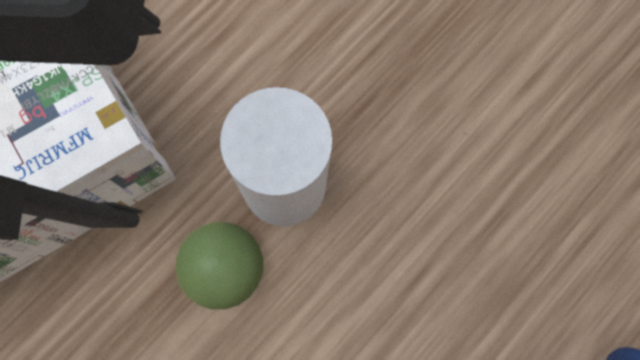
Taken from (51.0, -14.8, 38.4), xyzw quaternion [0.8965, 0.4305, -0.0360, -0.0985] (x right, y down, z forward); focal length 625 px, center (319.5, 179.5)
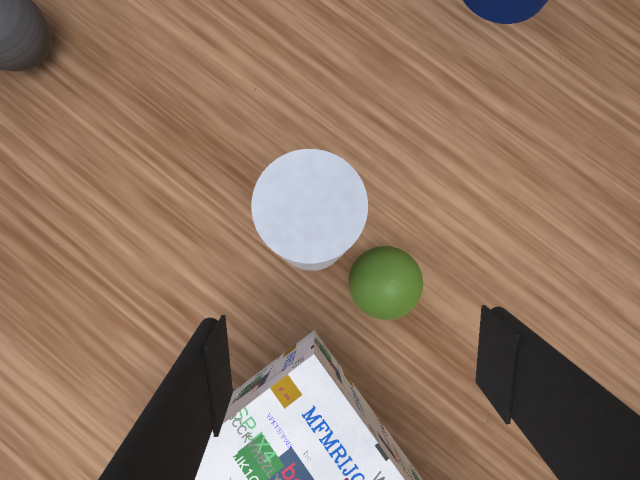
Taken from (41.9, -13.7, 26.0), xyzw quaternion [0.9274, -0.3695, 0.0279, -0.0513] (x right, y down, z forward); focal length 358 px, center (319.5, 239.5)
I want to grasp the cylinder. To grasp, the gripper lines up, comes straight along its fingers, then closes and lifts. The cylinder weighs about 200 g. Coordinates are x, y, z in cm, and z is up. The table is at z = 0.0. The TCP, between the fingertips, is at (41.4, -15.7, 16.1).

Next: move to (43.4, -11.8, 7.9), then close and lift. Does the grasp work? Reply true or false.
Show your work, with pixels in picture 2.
Open fingertips: (245, 237) and (377, 233)
Their height above the table: 7.9 cm
Way in: clear.
The fingers overlap it by 2.9 cm from their tips.
Width at the pads: 5.1 cm
Once gripped, the pads press on it head-on.
Weight: about 200 g
Center of mass: (311, 223)
The pads can hold that.
Answer: true
